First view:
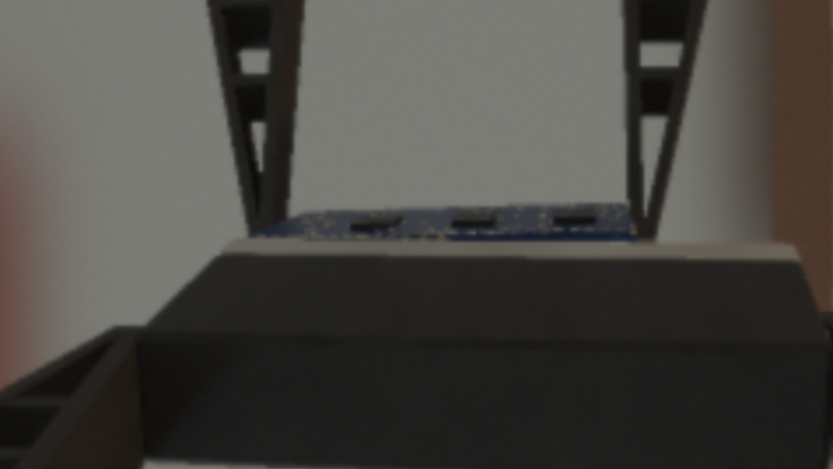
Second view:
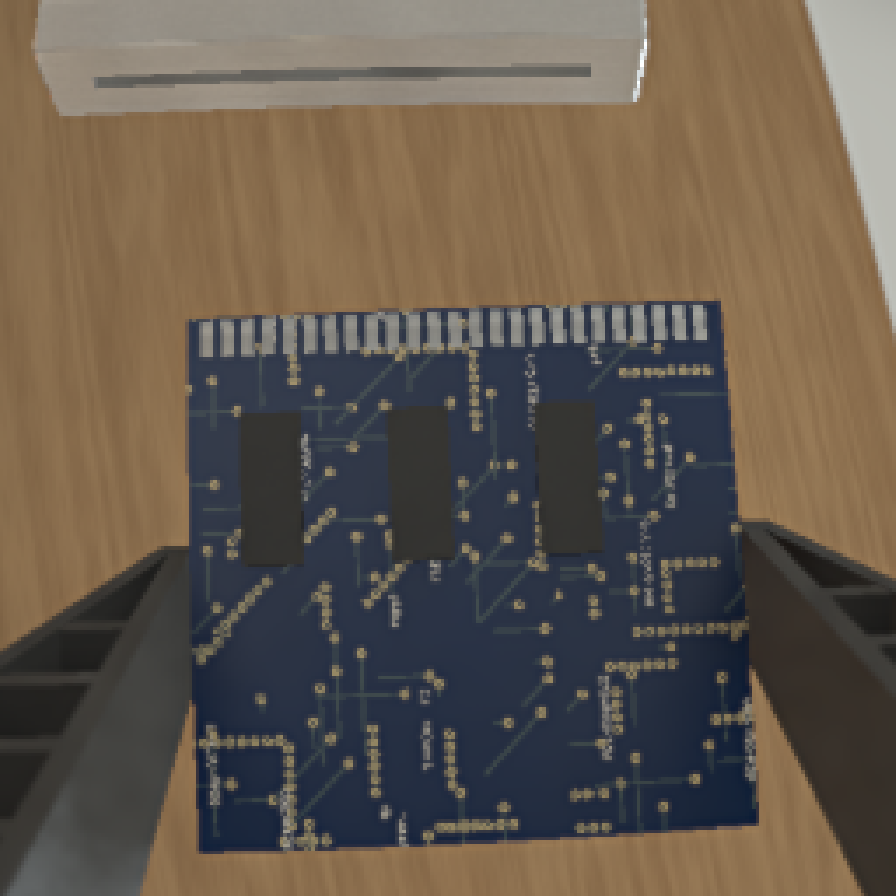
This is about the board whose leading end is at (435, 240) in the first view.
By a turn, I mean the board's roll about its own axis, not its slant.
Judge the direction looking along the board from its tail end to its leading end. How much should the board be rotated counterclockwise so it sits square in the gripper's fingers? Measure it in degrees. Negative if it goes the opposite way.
+1
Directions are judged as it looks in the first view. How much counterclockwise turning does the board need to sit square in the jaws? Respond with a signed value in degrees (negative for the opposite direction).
-1
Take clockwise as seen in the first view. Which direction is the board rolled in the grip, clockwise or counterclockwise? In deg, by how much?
Counterclockwise, 1°
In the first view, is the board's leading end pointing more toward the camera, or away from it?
Toward
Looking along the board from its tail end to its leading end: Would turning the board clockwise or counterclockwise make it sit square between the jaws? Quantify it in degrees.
Counterclockwise, 1°
